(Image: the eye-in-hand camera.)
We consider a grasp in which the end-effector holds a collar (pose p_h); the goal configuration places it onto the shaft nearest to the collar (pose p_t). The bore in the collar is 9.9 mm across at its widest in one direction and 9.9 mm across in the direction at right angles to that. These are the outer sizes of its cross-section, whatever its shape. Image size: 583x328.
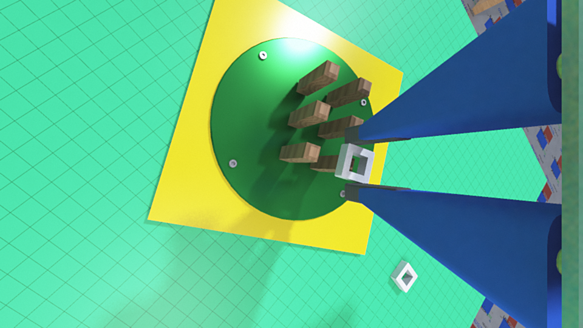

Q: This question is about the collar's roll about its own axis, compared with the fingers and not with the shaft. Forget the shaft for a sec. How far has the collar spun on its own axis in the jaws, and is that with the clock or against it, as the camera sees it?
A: 15 degrees with the clock
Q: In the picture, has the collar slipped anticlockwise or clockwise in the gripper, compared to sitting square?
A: clockwise
